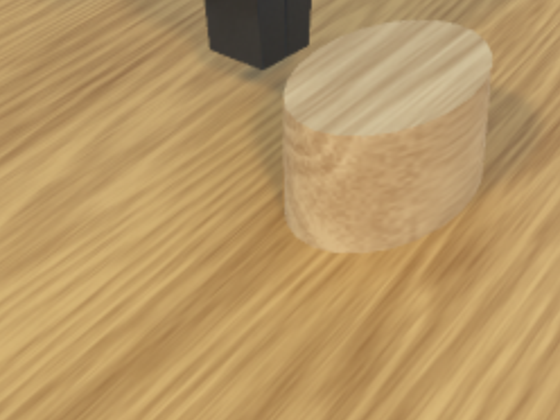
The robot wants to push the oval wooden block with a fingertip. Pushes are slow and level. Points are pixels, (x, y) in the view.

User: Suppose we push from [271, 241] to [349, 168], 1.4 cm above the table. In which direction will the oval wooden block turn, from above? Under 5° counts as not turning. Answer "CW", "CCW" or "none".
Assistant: none
